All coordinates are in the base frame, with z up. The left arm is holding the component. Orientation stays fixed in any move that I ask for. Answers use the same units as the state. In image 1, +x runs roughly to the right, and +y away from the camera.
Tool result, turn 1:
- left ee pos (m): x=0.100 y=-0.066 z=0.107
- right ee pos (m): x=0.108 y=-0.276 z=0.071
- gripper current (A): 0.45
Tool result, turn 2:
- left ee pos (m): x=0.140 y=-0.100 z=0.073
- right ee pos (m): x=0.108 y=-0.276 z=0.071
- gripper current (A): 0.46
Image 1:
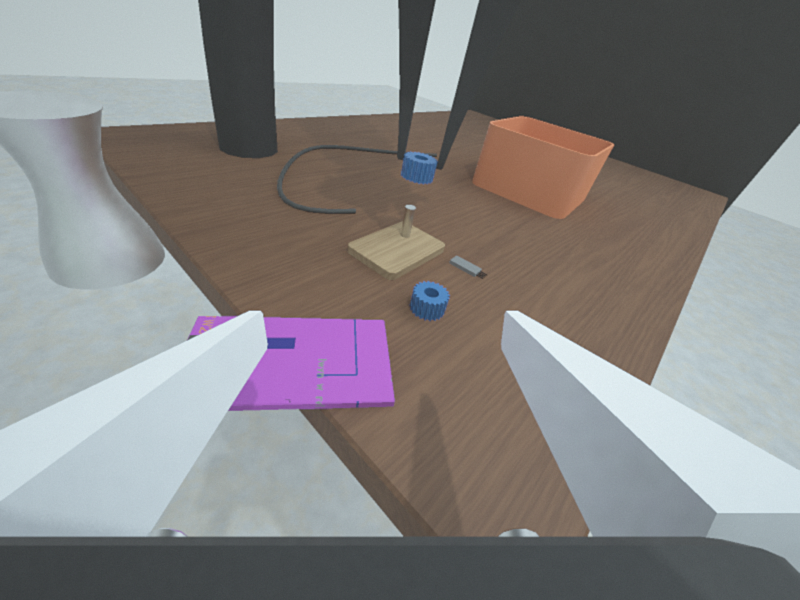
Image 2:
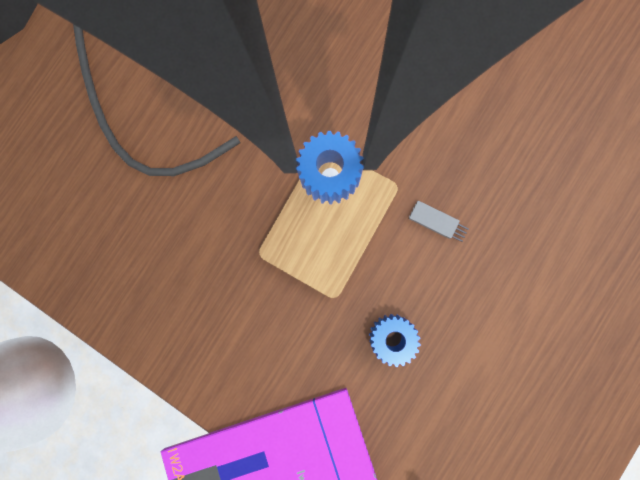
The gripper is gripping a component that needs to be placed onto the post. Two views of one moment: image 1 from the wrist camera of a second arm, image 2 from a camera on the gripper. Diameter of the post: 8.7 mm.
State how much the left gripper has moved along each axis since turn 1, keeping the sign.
x=0.040 y=-0.034 z=-0.034
